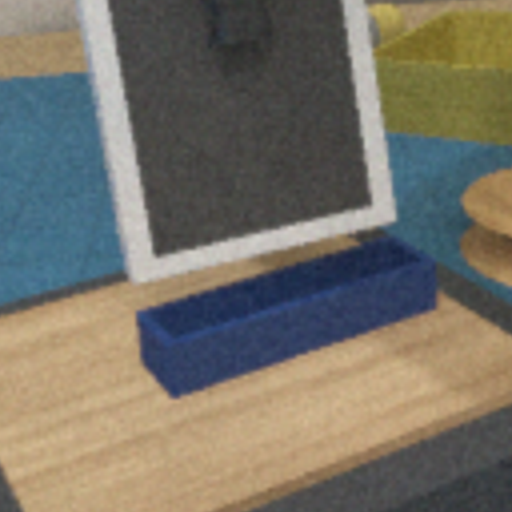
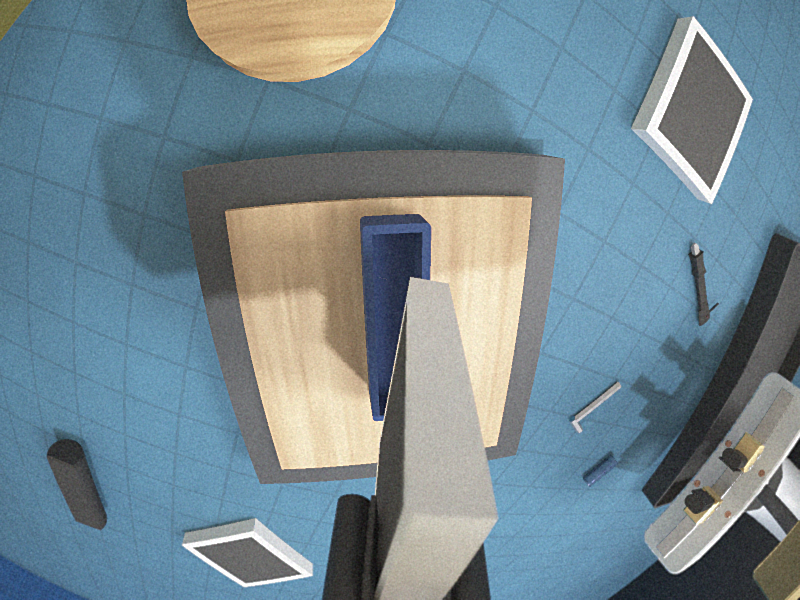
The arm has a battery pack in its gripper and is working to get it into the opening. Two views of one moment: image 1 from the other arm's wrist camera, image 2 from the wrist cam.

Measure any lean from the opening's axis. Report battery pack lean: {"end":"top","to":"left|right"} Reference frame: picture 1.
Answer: {"end":"top","to":"left"}
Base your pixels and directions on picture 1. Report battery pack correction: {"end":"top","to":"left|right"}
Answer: {"end":"top","to":"right"}
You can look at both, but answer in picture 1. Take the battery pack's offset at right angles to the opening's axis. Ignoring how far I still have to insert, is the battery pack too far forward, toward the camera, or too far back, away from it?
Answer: It's too far forward.
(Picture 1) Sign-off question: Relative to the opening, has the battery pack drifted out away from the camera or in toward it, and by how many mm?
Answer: In toward the camera, 4.5 mm
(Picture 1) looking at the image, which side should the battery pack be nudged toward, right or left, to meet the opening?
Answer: right
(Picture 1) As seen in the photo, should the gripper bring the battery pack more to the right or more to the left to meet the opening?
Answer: It should bring it more to the right.
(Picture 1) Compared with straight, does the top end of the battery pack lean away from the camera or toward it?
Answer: away
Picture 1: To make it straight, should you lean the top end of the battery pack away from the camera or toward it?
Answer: toward
